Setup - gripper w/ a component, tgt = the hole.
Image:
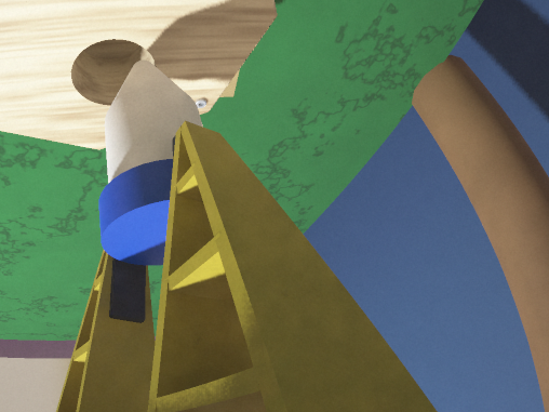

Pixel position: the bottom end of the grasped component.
(142, 68)

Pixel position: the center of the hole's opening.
(113, 74)

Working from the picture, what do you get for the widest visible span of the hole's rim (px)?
85 px

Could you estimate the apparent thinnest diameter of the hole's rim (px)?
66 px

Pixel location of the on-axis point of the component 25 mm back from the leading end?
(151, 119)

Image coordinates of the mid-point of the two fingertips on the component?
(157, 185)

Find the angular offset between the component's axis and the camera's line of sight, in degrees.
39 degrees

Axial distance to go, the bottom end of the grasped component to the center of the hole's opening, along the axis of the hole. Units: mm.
0.2 mm

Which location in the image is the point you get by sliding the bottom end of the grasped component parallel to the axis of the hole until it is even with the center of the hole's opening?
(142, 68)

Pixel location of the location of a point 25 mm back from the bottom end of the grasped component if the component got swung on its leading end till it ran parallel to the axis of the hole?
(151, 119)

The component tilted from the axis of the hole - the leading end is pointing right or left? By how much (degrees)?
0 degrees

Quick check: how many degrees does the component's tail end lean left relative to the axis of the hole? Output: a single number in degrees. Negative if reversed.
0

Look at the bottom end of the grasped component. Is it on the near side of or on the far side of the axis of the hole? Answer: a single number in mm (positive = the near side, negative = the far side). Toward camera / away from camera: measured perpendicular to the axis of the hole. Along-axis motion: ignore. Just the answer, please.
1.2

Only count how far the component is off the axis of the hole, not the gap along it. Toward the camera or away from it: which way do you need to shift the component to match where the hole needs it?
Away
